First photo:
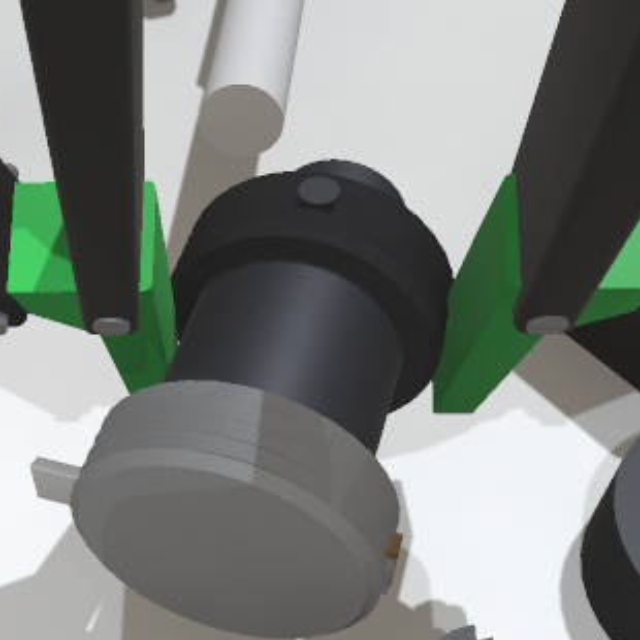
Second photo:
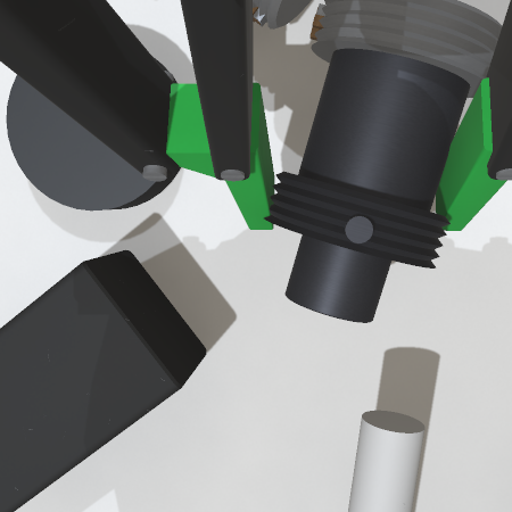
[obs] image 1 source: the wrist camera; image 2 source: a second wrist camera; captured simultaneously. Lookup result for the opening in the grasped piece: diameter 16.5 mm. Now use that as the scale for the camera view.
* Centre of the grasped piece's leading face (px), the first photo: (340, 215)
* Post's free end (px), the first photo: (241, 121)
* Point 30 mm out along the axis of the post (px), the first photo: (218, 233)
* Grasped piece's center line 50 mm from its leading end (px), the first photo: (257, 446)
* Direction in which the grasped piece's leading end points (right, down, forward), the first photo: [0.34, -0.79, 0.52]
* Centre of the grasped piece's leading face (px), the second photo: (328, 307)
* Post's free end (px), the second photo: (393, 421)
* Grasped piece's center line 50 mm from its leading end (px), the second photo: (390, 103)
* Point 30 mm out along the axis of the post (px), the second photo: (410, 304)
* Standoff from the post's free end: 27.2 mm
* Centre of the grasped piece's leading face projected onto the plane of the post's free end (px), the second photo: (314, 413)
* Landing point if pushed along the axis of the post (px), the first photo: (352, 112)

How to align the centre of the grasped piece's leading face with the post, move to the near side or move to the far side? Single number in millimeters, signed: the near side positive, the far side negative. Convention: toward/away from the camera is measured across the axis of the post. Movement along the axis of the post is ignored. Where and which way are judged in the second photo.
-5.1

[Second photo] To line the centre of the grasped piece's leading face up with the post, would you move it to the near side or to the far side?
Far side

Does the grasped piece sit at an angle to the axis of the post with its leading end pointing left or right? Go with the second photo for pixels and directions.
Left

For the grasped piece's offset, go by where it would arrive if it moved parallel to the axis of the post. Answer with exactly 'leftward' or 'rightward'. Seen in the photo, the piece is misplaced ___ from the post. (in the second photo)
leftward

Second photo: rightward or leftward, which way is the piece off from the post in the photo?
leftward

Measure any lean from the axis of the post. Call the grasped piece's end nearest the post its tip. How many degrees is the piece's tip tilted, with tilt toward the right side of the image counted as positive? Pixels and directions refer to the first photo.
9°

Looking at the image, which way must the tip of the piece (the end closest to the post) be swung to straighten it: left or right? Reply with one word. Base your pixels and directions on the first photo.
left
